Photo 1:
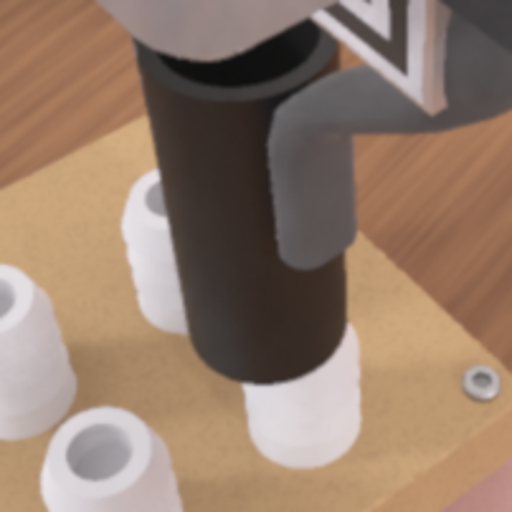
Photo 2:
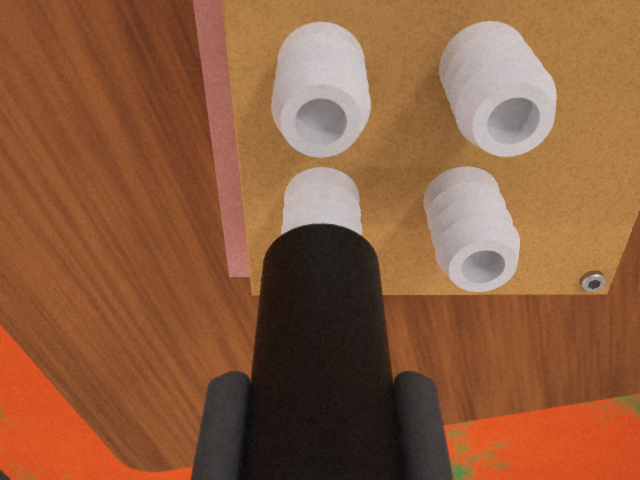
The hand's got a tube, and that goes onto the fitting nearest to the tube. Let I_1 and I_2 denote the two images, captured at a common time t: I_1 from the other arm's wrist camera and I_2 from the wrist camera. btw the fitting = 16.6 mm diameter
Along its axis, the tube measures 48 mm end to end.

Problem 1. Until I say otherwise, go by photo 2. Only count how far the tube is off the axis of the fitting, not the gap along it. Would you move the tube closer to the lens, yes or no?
No
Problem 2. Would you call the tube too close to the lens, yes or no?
Yes
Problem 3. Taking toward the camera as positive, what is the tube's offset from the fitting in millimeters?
4.5 mm
